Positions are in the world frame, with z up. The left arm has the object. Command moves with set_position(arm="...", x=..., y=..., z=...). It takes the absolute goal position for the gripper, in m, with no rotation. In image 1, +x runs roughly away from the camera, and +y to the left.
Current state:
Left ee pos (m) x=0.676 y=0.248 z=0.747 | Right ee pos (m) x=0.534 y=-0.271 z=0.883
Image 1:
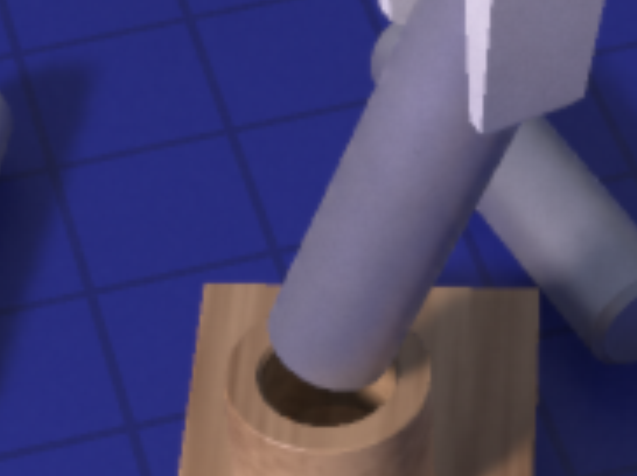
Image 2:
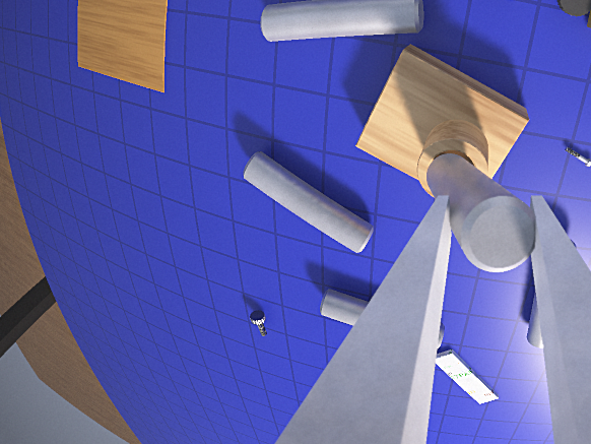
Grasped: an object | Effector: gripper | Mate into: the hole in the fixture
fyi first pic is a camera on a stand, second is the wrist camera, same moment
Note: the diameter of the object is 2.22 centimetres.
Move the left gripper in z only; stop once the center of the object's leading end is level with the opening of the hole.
set_position(arm="left", x=0.676, y=0.248, z=0.741)
